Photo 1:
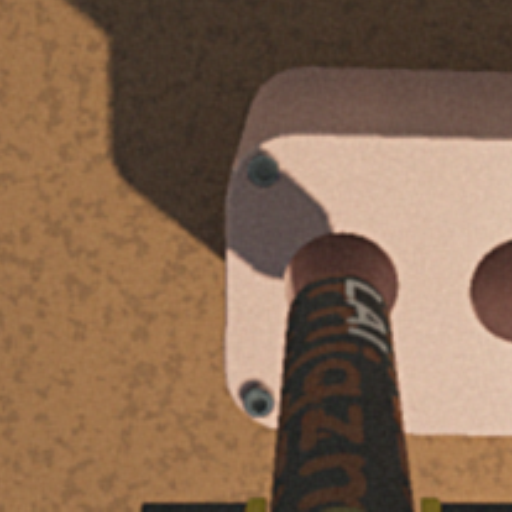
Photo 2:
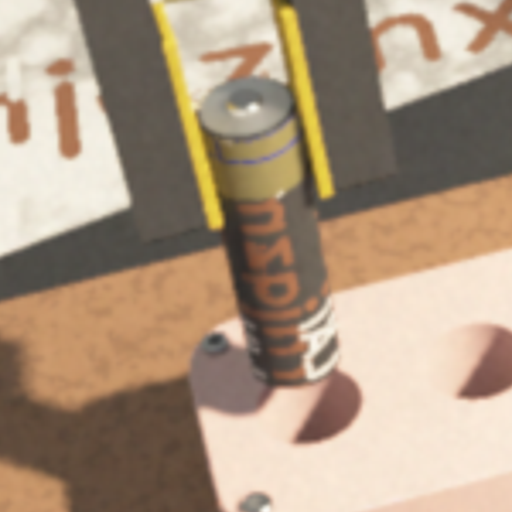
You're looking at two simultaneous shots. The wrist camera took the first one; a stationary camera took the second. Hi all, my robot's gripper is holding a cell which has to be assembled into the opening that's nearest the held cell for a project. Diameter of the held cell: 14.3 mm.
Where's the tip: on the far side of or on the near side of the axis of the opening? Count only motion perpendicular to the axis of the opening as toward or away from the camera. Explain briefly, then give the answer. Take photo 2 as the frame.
Photo 2: tip at (295, 357), opening at (309, 404)
Photo 1: tip at (338, 321), opening at (341, 286)
Let g be the gap along the axis, d the offset away from photo 2's camera, and s the offset to the right in photo 2
s ≈ -0.5 mm
In photo 2 it looks 7.5 mm out along the axis: 0.69 g + 0.72 d = 7.5
In photo 1 it looks 4.4 mm out along the axis: 0.51 g - 0.86 d + 0.08 s = 4.4
Solving: g = 10.0 mm, d = 0.8 mm
=> far side
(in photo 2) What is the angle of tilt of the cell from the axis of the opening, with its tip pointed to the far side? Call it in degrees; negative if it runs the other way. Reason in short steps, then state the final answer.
If it were straight, the cell would be seen about 45° from end-on
It's seen about 45° from end-on
Its back end leans 45 - 45 = 0°
=> 0
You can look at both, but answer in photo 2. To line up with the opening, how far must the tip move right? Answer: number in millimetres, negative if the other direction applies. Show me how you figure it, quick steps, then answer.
Tip at (295, 357), opening at (309, 404)
Gap along the axis ≈ 10.0 mm
Pushed straight in, it lands at (305, 401)
Its miss has a component of 3.4 px left
Scale that way ≈ 6.38 px/mm
Offset = 3.4 / 6.38 = 0.5 mm
=> 0.5
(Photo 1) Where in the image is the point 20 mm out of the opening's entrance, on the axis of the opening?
(342, 376)
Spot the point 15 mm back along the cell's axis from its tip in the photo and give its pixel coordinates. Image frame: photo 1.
(339, 397)
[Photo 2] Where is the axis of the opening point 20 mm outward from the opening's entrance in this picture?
(290, 314)
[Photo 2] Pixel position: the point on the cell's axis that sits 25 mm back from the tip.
(271, 238)
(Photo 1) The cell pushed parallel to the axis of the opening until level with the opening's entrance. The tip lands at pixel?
(338, 281)
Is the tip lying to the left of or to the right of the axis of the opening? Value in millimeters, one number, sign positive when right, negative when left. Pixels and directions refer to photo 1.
-0.5
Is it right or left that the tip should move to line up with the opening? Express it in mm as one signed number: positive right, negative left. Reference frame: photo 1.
0.5
